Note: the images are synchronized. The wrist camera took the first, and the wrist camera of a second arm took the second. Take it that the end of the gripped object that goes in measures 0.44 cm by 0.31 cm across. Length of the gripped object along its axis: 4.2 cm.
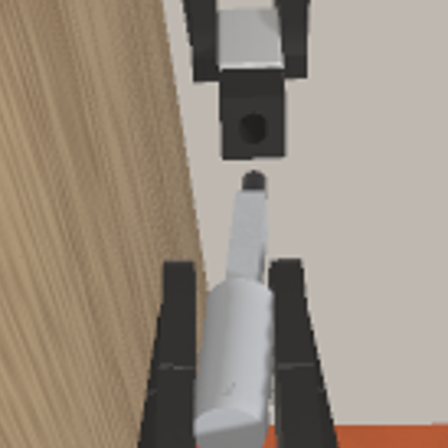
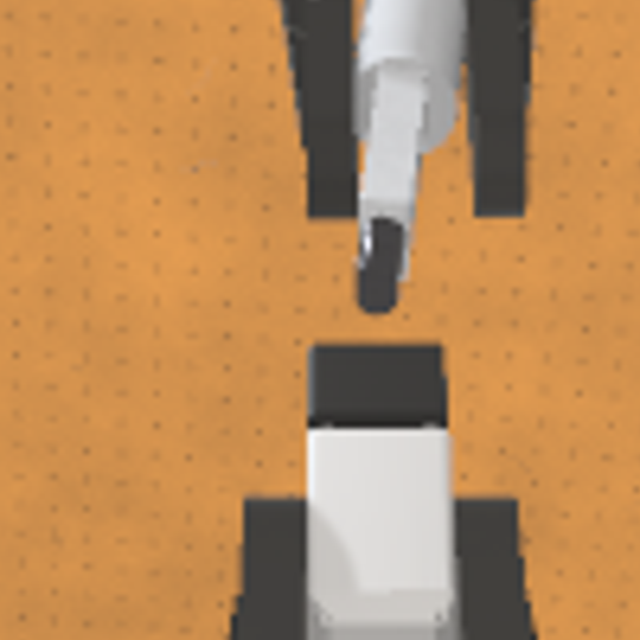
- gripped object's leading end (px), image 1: [254, 183]
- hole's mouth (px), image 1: [253, 128]
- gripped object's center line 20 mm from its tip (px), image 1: [243, 290]
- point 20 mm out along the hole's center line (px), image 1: [258, 224]
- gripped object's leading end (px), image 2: [376, 291]
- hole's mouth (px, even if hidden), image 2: [376, 401]
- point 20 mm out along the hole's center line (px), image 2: [372, 219]
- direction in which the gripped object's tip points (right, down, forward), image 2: [-0.09, 0.69, -0.72]
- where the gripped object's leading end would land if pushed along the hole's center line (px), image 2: [378, 402]
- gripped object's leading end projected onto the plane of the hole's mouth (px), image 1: [252, 129]
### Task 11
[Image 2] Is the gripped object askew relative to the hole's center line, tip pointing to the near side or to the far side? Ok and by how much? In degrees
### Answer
near side, 1 degree
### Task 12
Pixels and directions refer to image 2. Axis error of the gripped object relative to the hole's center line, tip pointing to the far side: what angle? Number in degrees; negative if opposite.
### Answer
-1
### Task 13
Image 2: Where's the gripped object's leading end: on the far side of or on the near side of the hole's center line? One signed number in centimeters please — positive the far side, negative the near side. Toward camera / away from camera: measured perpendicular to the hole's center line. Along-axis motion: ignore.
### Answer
0.01
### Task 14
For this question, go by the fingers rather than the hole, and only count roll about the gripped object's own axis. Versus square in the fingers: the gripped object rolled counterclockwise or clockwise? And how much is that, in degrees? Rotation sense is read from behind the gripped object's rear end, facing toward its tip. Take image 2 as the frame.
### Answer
Hard to tell from this view: somewhere between 16 degrees clockwise and 13 degrees counterclockwise. A closer look or another angle would help.
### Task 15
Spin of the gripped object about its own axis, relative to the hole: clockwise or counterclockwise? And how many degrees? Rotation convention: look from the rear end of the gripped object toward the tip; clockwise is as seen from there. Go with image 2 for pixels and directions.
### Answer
Can't tell exactly from this view: probably between 15 degrees clockwise and 14 degrees counterclockwise. A closer look or another angle would help.
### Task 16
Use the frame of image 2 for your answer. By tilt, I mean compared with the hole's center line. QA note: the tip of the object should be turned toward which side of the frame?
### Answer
Right
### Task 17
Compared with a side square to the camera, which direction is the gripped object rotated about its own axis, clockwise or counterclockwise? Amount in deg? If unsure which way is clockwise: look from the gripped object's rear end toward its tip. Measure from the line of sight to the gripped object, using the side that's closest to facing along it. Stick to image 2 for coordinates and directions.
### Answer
Unclear from this view: probably between 22 degrees clockwise and 8 degrees counterclockwise. A closer look or another angle would help.
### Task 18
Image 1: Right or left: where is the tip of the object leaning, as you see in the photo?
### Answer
right
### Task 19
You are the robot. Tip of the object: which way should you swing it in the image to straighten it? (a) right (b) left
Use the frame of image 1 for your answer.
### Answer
b
